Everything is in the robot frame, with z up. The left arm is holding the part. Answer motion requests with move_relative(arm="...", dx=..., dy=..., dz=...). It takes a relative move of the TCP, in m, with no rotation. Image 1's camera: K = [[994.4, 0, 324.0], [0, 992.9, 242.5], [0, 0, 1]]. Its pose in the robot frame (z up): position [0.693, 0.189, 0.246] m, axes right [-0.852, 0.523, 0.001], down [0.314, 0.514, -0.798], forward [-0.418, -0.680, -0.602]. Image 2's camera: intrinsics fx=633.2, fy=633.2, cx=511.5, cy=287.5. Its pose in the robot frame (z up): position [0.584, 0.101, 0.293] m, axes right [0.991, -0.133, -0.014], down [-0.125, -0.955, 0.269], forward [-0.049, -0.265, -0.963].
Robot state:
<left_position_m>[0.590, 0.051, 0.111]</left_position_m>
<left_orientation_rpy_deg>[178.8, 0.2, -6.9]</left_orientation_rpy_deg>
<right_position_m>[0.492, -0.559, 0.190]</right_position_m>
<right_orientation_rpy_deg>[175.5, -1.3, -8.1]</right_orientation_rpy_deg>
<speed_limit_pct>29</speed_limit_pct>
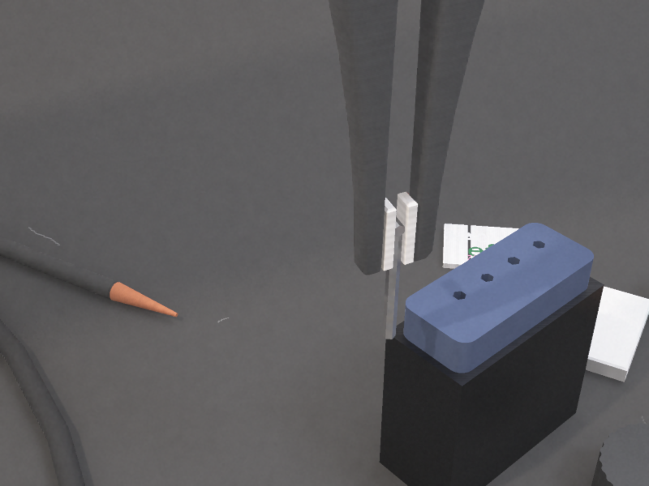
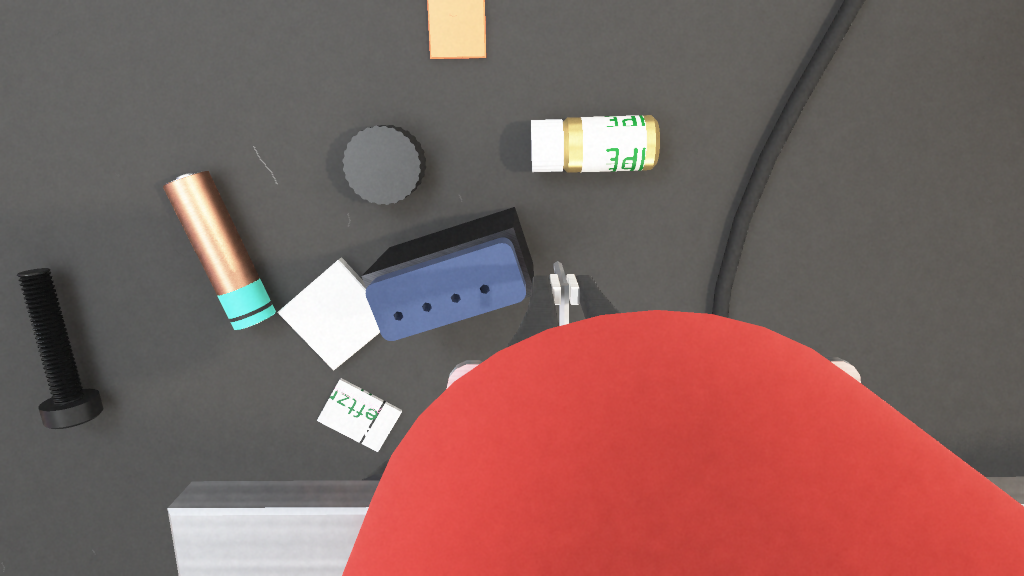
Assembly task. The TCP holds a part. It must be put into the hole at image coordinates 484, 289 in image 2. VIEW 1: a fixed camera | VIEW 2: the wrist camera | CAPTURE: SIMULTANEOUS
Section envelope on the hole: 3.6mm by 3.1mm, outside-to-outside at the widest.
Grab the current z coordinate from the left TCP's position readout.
0.111
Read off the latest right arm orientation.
[175.5, -1.3, -8.1]
